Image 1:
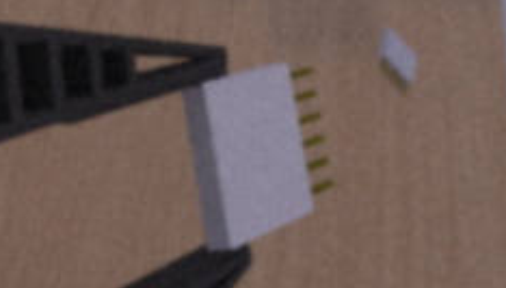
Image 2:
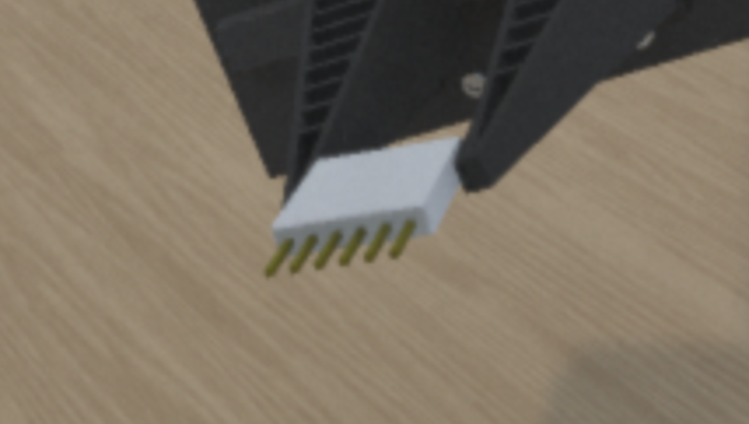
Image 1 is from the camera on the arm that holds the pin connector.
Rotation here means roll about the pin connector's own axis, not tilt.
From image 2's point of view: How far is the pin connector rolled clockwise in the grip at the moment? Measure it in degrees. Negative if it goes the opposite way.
6
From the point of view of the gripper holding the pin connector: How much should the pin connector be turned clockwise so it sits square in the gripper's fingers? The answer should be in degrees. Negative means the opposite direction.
6
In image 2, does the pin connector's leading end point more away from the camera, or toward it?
toward
